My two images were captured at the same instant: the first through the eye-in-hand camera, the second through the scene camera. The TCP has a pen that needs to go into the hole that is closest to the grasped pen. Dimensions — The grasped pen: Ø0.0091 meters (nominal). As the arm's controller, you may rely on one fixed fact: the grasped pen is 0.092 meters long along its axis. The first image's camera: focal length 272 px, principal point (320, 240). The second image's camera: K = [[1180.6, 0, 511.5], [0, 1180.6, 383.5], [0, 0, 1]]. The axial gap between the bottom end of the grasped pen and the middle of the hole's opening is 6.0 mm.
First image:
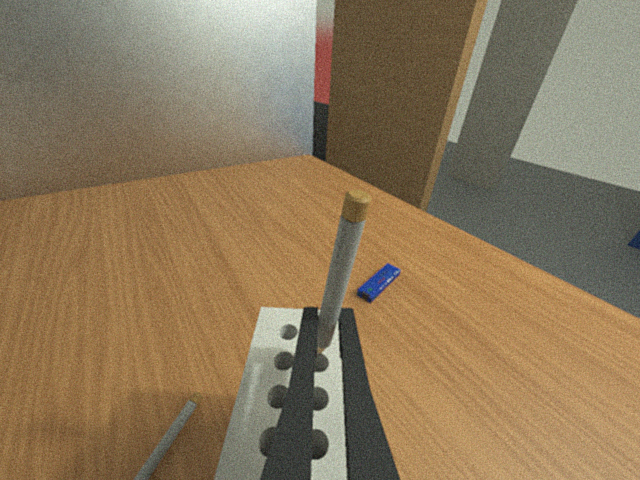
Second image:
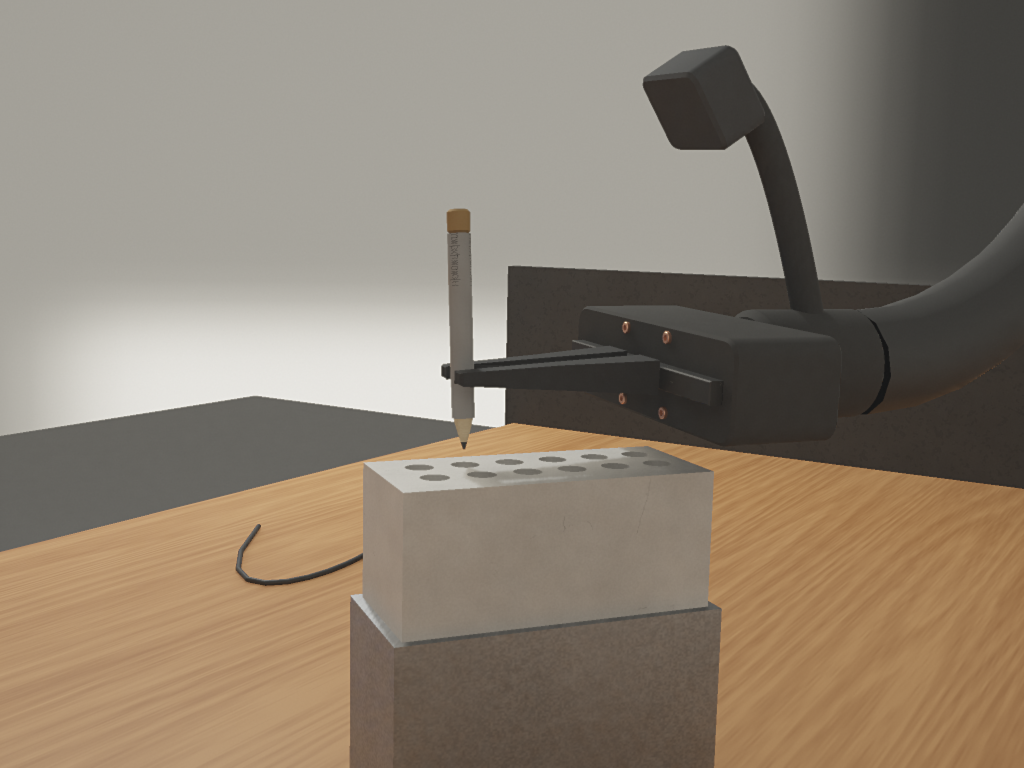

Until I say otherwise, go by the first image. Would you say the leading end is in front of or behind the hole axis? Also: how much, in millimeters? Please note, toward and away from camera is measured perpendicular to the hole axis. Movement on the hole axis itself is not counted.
Behind, 1 mm
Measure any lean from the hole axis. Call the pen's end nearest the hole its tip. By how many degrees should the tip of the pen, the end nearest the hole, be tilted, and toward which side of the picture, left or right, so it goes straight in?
6° to the right
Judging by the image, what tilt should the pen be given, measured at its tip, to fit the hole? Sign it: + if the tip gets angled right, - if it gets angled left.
6°
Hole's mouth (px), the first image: (318, 362)
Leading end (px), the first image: (319, 354)
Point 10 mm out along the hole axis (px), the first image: (319, 351)
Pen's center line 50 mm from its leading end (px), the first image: (336, 285)
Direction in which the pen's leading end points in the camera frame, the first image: [-0.15, 0.82, 0.55]
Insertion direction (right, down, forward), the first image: [-0.04, 0.83, 0.55]
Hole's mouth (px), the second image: (465, 464)
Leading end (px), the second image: (464, 449)
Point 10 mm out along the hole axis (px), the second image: (465, 439)
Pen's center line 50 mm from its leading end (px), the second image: (460, 320)
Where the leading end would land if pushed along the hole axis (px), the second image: (463, 464)
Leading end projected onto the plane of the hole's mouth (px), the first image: (318, 361)
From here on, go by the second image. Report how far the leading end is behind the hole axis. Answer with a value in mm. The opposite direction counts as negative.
0
